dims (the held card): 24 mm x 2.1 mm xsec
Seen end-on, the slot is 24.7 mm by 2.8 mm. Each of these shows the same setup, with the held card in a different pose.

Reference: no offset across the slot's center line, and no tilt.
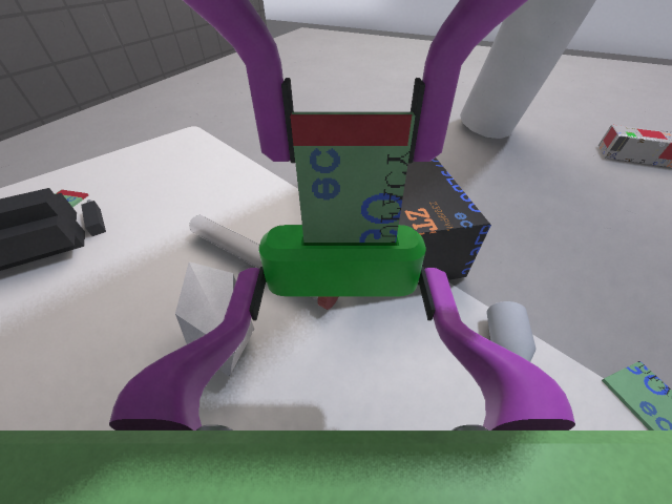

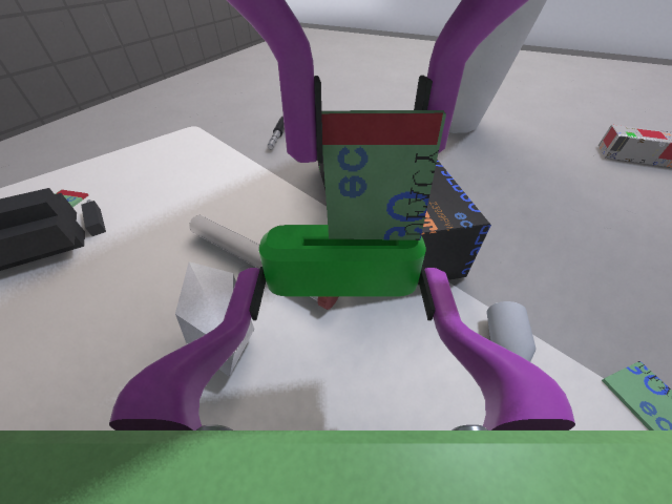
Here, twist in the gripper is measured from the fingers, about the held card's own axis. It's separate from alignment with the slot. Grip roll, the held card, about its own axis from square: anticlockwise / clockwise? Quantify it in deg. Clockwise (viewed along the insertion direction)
clockwise, 10 degrees
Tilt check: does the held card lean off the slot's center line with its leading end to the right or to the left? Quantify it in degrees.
right, 1 degree
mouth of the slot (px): (349, 240)
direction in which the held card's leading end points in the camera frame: [0.02, 0.73, 0.68]

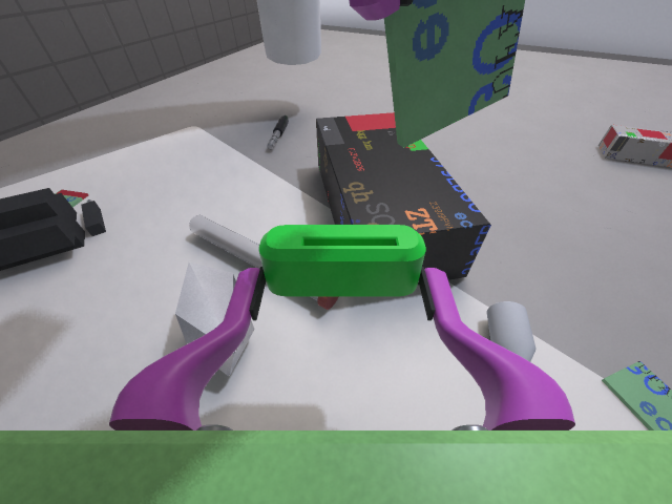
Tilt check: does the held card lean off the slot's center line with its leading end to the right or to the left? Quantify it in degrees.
right, 12 degrees
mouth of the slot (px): (349, 240)
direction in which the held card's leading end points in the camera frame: [0.23, 0.62, 0.75]

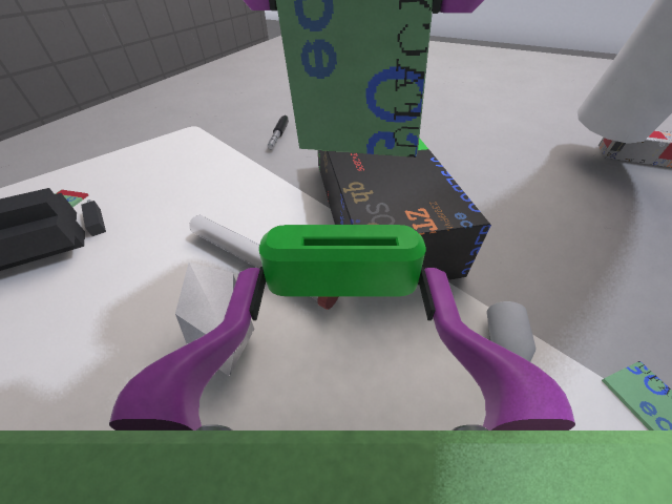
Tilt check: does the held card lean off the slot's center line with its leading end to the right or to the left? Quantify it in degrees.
right, 4 degrees
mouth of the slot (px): (349, 240)
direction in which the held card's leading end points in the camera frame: [0.06, 0.76, 0.65]

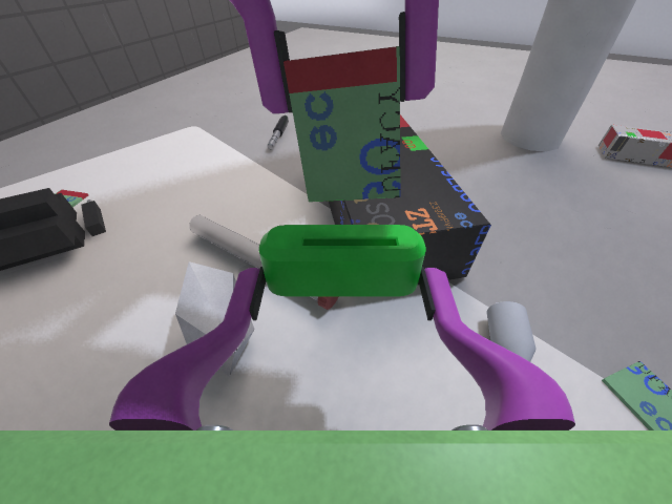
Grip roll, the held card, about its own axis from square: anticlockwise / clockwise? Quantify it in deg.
0 degrees
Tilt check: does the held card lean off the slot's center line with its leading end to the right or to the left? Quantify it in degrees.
right, 6 degrees
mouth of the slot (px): (349, 240)
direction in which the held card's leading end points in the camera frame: [0.11, 0.84, 0.53]
